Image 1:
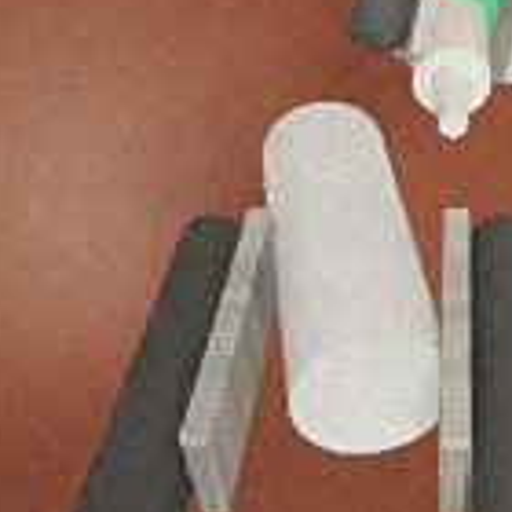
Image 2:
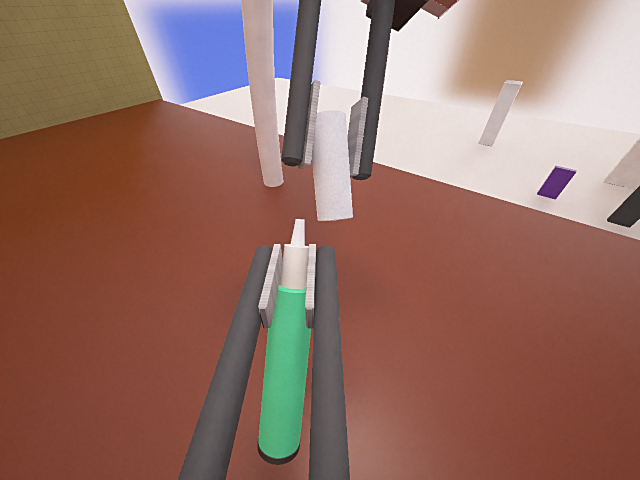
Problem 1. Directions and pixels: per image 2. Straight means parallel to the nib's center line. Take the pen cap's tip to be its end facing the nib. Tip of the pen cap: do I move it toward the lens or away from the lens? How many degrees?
Toward the lens, 5°

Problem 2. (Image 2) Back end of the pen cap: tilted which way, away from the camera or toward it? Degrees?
Toward the camera, 5°

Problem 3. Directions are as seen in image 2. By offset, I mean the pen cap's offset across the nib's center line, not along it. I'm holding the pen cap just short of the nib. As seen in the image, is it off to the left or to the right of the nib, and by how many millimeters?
To the right, 13.6 mm

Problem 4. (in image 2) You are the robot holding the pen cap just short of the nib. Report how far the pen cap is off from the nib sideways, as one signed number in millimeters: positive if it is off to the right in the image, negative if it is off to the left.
+13.6 mm

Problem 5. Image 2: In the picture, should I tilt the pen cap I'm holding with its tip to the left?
Yes

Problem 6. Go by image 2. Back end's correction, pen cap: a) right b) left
a

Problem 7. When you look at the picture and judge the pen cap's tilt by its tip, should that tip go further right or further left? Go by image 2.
The tip should go further left.

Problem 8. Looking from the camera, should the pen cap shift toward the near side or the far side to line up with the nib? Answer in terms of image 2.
Near side

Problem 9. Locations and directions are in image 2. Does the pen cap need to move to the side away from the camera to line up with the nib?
No
